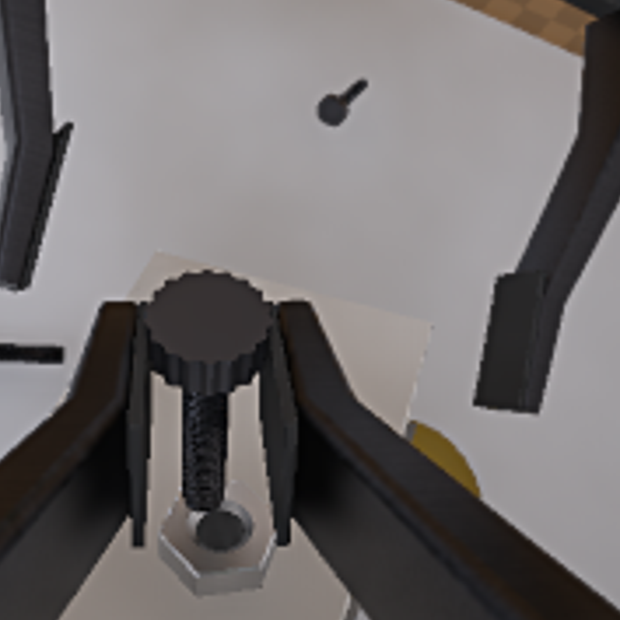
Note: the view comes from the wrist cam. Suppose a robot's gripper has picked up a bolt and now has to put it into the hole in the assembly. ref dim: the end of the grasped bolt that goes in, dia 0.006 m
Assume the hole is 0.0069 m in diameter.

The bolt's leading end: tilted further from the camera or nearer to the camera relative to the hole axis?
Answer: Further
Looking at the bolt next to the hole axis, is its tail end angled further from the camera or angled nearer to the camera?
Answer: Nearer
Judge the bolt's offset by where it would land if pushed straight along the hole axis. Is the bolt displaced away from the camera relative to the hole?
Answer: Yes
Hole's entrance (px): (220, 525)
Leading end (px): (203, 497)
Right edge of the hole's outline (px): (245, 526)
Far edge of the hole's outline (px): (221, 505)
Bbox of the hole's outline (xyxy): [195, 505, 245, 546]
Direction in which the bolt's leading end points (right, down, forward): [0.00, 0.78, 0.62]
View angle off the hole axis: 33 degrees
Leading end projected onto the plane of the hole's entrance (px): (203, 502)
